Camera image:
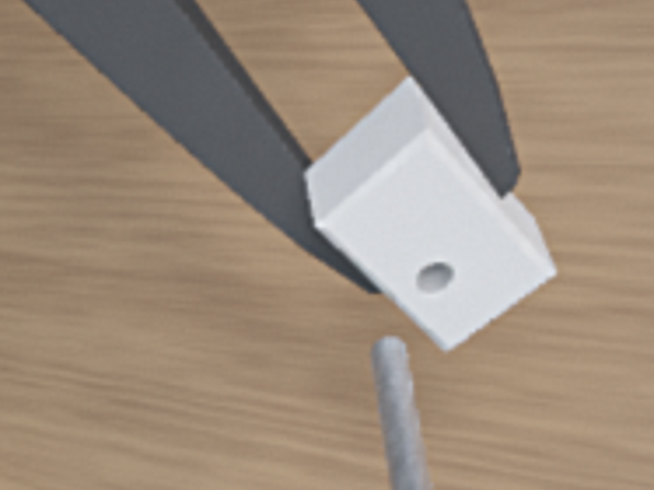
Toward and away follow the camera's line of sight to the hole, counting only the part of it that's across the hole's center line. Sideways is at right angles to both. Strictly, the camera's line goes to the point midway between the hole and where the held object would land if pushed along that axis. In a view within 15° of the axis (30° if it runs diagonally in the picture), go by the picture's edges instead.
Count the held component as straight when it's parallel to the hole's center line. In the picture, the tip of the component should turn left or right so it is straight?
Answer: left
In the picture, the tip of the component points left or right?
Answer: right
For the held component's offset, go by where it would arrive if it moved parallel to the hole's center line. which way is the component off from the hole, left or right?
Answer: left
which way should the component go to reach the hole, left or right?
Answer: right
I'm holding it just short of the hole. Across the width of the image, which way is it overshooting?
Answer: To the left.
